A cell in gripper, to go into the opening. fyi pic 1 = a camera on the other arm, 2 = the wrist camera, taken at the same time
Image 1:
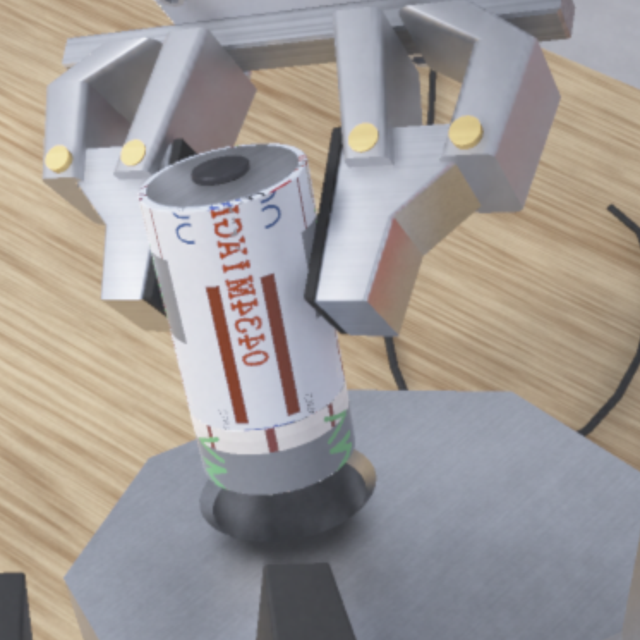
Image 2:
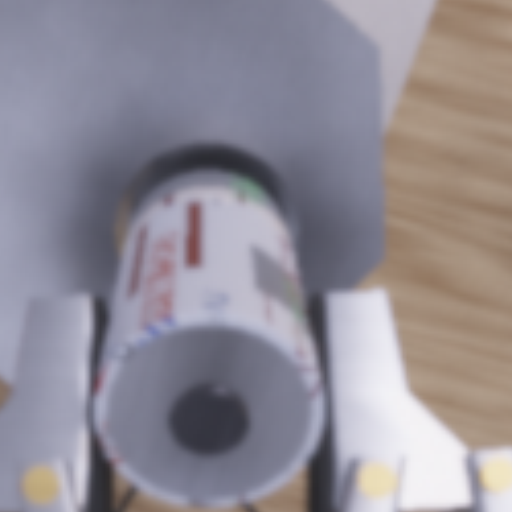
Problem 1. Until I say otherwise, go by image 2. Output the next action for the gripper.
It's lined up and straight, so guide it straight in.
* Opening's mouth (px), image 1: [286, 488]
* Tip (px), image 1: [278, 452]
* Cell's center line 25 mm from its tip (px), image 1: [251, 321]
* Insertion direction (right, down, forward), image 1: [0.24, 0.84, 0.49]
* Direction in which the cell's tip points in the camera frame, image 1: [0.24, 0.84, 0.49]
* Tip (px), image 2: [207, 248]
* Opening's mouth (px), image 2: [206, 231]
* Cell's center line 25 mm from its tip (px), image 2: [208, 318]
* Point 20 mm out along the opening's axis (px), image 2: [207, 280]
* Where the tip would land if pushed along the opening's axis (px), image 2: [207, 232]
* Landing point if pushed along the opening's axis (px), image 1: [286, 487]
